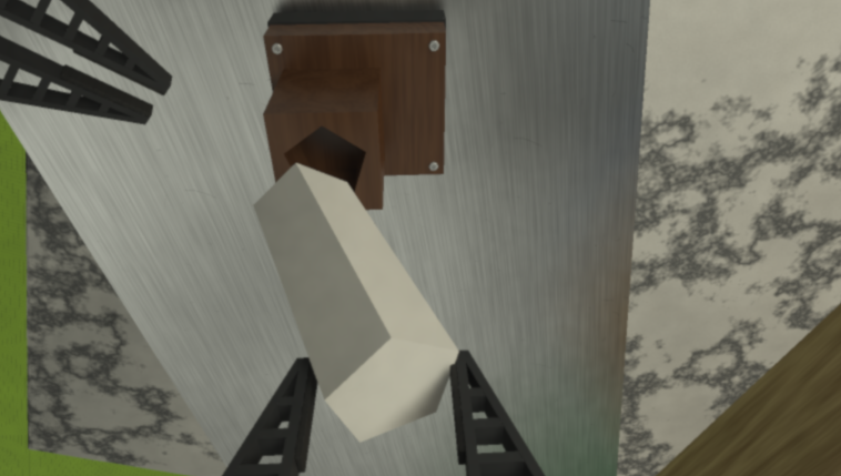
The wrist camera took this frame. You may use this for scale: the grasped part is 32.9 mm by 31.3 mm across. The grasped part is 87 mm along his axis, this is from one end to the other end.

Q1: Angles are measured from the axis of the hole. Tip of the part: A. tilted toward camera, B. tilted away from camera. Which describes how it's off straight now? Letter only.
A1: B

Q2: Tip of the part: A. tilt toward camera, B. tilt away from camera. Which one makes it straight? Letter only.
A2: A

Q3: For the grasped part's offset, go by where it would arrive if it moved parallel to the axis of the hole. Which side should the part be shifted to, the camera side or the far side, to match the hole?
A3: The far side, 4.9 mm.

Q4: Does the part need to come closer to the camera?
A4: No.

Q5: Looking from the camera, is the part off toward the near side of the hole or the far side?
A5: Near side

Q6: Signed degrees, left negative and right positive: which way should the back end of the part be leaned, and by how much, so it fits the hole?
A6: -21°

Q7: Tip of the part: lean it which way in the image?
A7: Right

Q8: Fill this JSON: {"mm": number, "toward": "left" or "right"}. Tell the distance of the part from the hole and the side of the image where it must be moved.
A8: {"mm": 4.9, "toward": "right"}

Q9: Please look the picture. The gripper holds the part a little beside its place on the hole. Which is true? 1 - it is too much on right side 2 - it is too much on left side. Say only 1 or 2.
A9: 2

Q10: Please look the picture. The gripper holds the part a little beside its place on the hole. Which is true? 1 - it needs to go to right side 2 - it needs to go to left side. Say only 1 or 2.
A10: 1
